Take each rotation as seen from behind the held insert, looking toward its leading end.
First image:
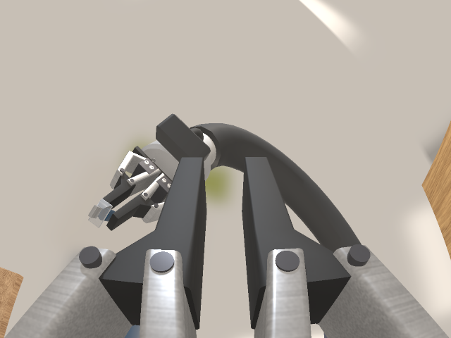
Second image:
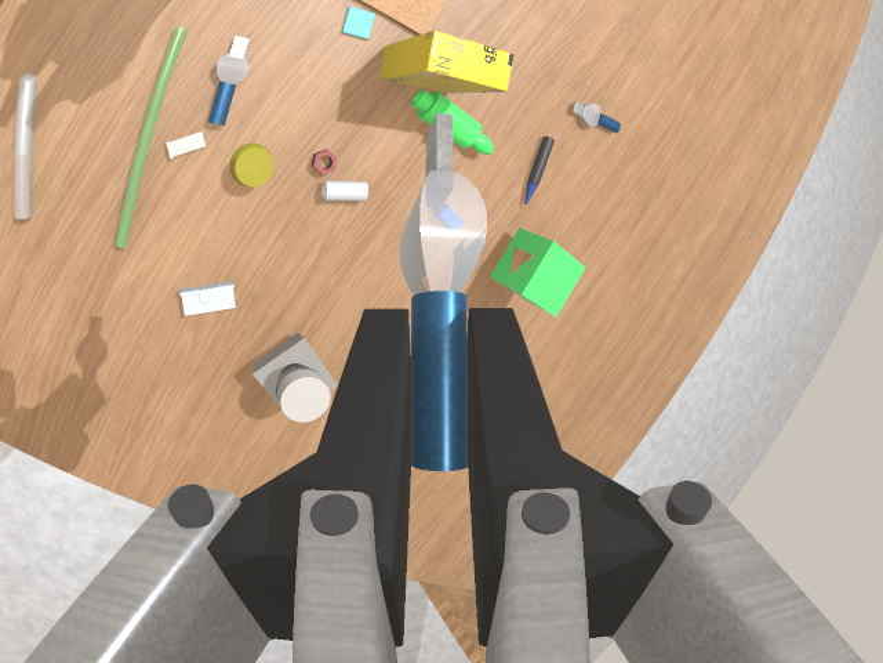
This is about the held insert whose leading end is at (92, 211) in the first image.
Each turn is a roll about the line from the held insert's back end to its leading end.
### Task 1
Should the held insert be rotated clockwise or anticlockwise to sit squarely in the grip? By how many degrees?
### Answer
12 deg anticlockwise
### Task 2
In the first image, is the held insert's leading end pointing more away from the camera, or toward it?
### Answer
Toward
